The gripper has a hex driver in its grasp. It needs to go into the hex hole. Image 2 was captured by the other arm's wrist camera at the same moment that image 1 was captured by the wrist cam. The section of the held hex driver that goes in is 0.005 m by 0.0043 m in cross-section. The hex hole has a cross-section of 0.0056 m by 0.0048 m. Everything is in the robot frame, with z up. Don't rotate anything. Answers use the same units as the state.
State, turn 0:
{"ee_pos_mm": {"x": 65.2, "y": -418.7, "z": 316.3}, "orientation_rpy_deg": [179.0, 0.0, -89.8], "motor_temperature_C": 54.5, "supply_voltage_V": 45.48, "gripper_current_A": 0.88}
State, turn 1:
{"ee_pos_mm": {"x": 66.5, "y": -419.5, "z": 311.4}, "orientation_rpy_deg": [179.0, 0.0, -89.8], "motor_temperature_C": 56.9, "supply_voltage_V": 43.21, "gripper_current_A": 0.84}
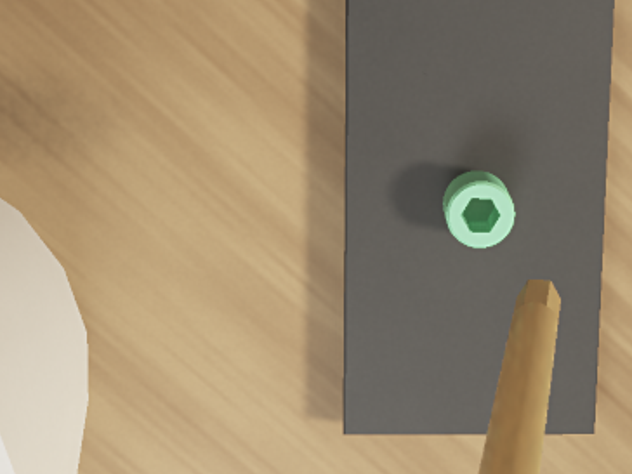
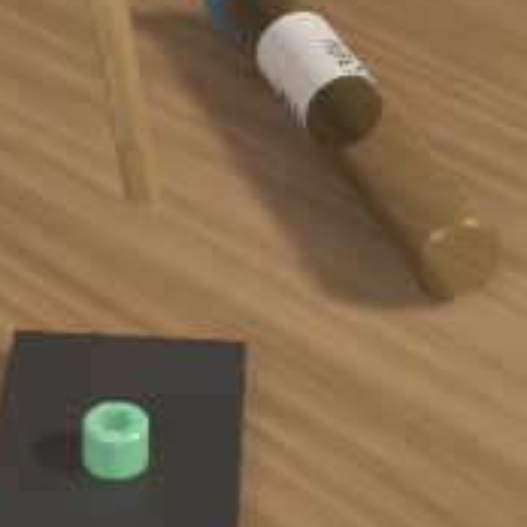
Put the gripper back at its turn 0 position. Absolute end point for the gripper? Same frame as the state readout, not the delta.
{"x": 65.2, "y": -418.7, "z": 316.3}
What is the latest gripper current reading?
0.84 A
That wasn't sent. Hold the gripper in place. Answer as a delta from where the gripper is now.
{"x": 0.0, "y": 0.0, "z": 0.0}
